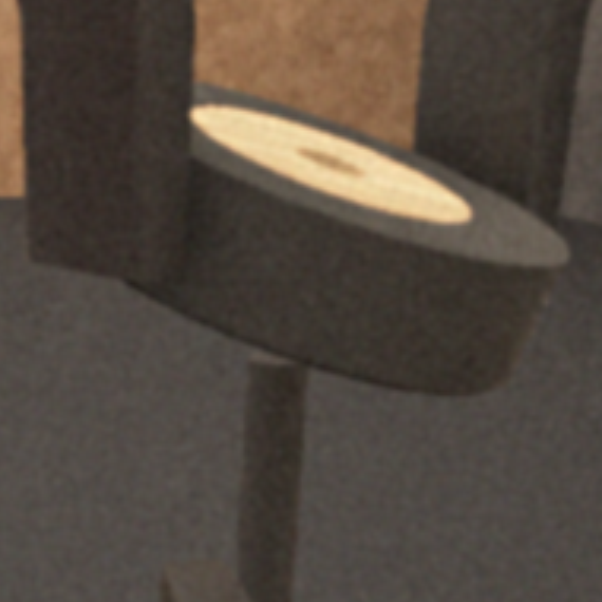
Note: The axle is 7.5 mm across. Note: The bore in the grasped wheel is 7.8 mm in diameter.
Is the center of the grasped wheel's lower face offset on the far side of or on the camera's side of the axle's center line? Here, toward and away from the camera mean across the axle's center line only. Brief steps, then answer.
Leading end at [278, 287], axle at [278, 358]
Gap along the axis ≈ 14.2 mm
Pushed straight on, it lands at [270, 420]
Its miss has a component of 61.4 px towards the camera
Scale that way ≈ 1.74 px/mm
Offset = 61.4 / 1.74 = 35.3 mm
So: Camera's side

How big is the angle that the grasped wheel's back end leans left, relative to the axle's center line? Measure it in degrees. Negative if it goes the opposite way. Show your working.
Leading end at [278, 287]
10 mm back along its center line: [315, 199]
If it were straight, that would be at [284, 192]
The difference has a component of 30.5 px right
At about 9.89 px/mm, that's 30.5 / 9.89 = 3.1 mm
Its back end leans asin(3.1 / 10) = 18° that way, so its leading end points left
So: -18

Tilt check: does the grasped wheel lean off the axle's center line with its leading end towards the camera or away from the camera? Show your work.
If it were straight, the grasped wheel would be seen about 81° from end-on
It's seen about 76° from end-on
Its back end leans 81 - 76 = 5° towards the camera, so its leading end points away from the camera
So: Away

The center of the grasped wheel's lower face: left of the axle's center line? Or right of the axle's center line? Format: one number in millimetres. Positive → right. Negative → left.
-0.5

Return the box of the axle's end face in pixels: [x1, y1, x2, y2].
[248, 353, 309, 364]

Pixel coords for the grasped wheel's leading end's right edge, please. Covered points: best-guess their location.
[508, 371]

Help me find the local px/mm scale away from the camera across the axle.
1.5

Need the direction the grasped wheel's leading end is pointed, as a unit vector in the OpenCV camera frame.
[-0.30, 0.88, 0.38]

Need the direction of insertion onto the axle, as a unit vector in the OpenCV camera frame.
[-0.02, 0.97, 0.24]
